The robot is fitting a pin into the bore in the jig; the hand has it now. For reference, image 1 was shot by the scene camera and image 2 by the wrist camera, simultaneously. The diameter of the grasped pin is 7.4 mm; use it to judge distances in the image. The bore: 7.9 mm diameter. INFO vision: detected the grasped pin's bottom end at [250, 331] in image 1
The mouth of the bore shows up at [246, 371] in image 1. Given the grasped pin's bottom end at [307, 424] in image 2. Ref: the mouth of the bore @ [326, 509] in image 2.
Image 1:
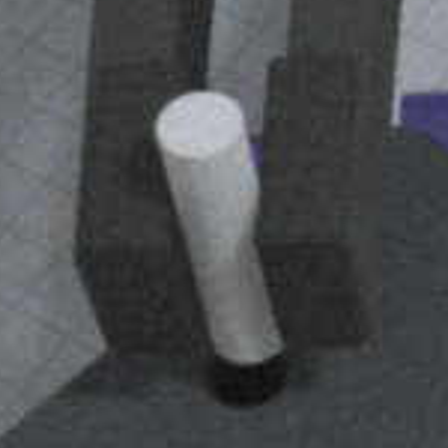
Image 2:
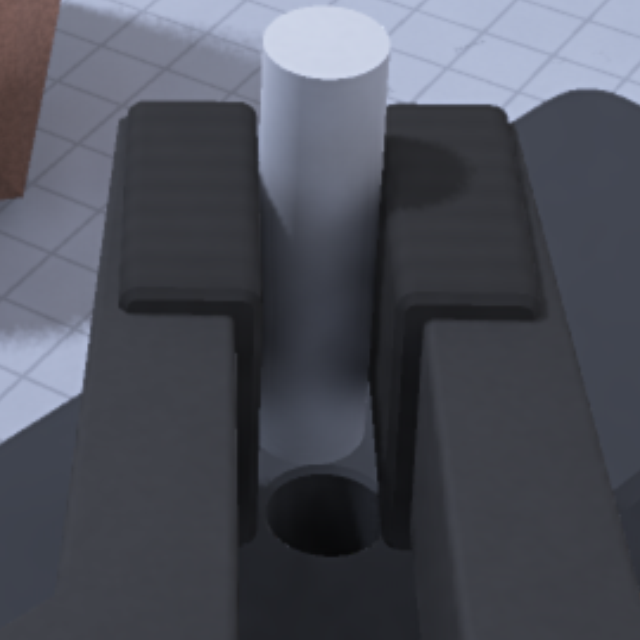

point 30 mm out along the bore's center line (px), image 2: [345, 139]
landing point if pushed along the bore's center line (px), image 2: [303, 507]
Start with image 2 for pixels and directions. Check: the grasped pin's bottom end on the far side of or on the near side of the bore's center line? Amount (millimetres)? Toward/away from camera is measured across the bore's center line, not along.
0 mm
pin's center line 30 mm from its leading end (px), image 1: [200, 127]
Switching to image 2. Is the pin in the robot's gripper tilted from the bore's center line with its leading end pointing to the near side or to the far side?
far side
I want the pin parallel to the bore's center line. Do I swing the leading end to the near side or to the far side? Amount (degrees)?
near side, 2.1°
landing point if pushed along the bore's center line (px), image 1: [261, 372]
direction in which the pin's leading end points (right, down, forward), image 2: [0.04, 0.82, 0.57]
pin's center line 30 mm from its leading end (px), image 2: [326, 47]
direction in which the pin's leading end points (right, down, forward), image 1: [0.05, 0.65, 0.76]
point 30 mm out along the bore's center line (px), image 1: [196, 187]
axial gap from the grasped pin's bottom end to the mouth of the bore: 7 mm
